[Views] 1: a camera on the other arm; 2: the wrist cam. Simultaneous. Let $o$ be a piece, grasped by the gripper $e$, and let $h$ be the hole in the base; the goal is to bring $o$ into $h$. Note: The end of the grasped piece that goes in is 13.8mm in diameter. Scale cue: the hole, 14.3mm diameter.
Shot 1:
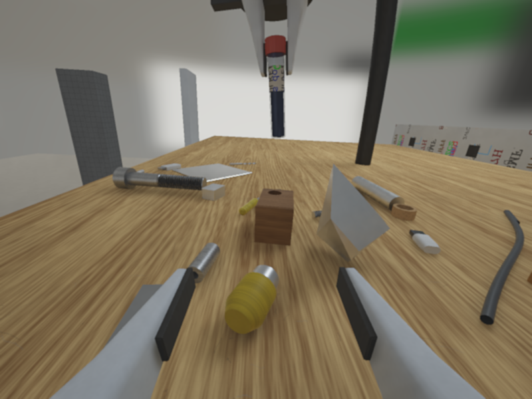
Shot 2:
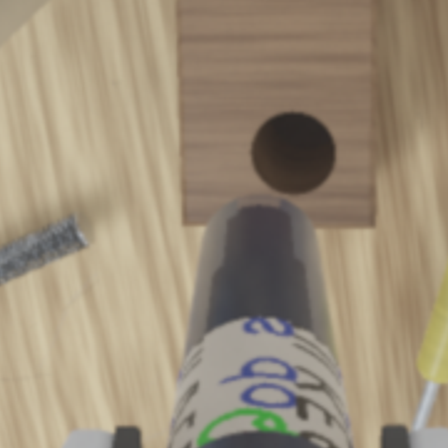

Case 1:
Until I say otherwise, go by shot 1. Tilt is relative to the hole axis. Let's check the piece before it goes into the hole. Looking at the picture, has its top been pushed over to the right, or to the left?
Left
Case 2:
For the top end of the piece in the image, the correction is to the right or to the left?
right
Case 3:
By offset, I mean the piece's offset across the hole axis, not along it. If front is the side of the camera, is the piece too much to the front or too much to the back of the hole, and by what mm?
Too much to the front, 1.6 mm.
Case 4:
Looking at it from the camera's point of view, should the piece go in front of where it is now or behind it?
behind
